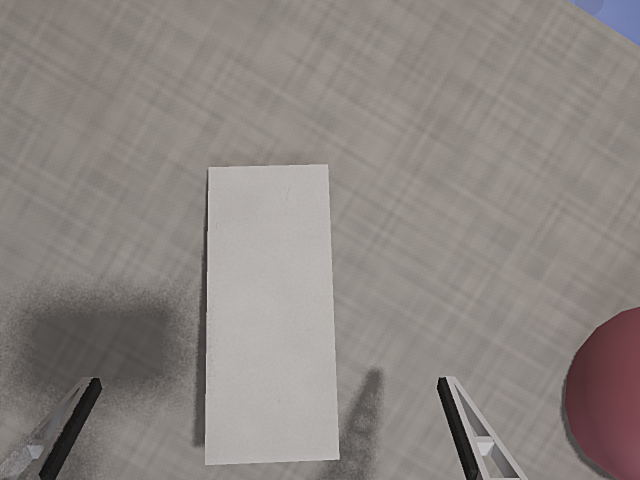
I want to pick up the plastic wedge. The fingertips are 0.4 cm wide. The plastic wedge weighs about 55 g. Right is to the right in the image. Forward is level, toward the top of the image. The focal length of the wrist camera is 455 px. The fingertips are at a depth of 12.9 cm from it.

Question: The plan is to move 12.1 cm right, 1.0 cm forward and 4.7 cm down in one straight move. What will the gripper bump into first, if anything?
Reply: The plastic wedge

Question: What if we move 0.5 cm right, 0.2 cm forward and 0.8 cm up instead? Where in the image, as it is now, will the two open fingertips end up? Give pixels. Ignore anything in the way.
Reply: (106, 385) and (464, 384)

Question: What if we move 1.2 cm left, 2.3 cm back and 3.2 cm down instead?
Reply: (110, 412) and (377, 410)

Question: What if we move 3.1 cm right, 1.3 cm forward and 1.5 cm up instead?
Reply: (198, 352) and (575, 351)

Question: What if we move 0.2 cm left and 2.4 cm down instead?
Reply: (126, 356) and (410, 355)

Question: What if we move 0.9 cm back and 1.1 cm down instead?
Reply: (118, 397) and (426, 396)

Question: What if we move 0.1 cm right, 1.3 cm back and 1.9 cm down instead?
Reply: (132, 401) and (423, 400)
